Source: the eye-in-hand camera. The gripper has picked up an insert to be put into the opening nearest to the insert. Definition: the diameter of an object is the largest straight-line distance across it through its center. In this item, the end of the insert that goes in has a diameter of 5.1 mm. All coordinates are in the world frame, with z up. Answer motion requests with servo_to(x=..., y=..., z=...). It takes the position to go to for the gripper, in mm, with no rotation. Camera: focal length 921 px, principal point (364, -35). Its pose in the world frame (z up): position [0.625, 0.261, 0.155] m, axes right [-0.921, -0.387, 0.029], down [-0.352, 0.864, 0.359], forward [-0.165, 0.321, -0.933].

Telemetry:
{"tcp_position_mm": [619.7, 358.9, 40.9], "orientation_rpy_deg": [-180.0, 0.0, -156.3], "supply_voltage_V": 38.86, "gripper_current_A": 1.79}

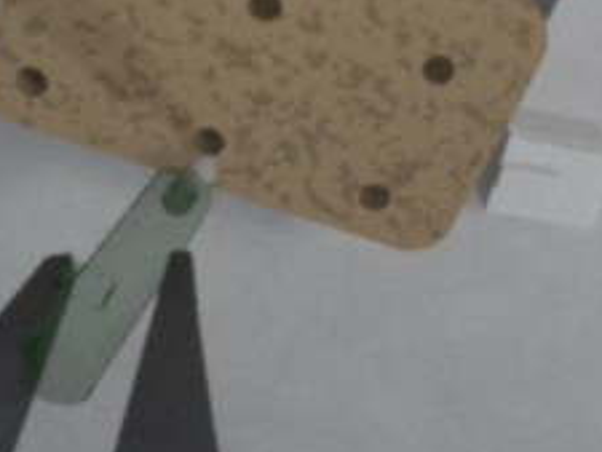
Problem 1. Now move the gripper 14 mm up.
servo_to(x=619.7, y=358.9, z=54.9)

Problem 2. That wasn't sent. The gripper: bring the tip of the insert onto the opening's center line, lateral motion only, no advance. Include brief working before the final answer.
Now at [619.7, 358.9, 40.9]
Move by [0.4, -1.6, 0.0]
x: 619.7 + 0.4 = 620.1
y: 358.9 - 1.6 = 357.3
z: 40.9 + 0.0 = 40.9
Answer: servo_to(x=620.1, y=357.3, z=40.9)
